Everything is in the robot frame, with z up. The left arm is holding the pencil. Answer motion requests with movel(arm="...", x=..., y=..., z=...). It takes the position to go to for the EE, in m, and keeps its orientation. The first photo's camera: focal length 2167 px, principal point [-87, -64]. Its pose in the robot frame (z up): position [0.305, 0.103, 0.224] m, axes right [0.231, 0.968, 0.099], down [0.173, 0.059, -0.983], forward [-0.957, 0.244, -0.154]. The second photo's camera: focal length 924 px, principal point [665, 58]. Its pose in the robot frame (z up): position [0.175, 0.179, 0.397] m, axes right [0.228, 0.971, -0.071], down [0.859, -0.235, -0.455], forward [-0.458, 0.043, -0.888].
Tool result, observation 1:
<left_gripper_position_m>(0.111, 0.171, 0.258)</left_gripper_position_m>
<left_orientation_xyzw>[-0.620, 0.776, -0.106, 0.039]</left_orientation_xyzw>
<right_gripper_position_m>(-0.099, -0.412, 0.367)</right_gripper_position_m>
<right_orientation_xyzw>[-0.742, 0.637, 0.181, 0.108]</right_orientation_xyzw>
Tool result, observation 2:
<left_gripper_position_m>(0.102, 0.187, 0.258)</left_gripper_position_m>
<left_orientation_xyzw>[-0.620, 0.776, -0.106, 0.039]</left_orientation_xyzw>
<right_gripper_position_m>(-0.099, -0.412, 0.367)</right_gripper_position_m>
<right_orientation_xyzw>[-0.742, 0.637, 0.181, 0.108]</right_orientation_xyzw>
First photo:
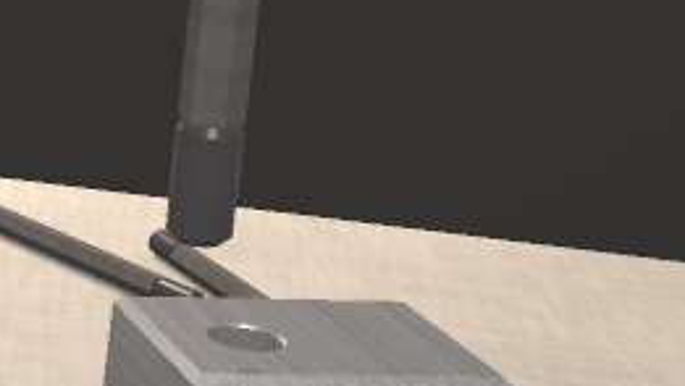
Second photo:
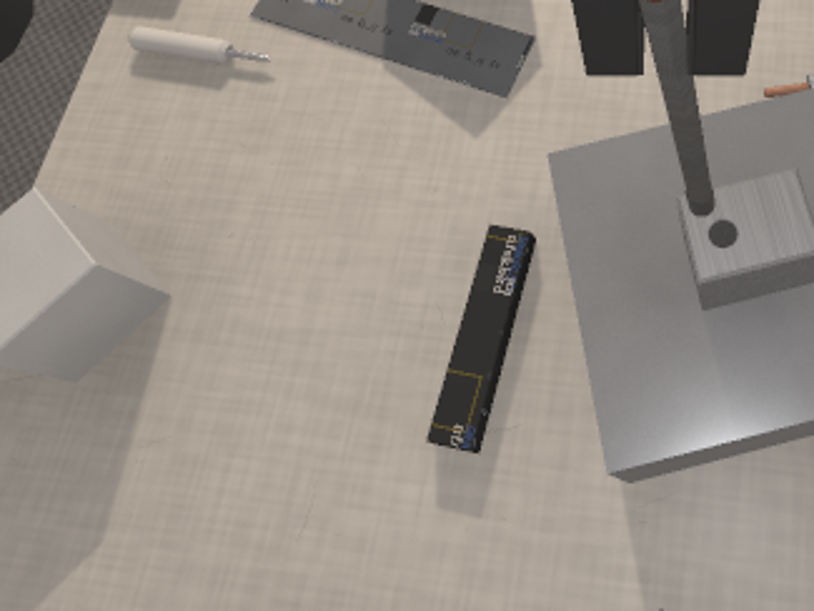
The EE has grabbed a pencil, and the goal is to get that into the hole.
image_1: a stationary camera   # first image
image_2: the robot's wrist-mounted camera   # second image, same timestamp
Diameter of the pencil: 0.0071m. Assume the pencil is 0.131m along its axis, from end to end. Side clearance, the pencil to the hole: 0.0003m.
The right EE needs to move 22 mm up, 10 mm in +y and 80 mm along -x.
movel(arm="right", x=-0.179, y=-0.402, z=0.389)
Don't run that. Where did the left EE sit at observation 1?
(0.111, 0.171, 0.258)
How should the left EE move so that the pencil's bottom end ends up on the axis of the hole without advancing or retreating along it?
movel(arm="left", x=0.109, y=0.191, z=0.258)
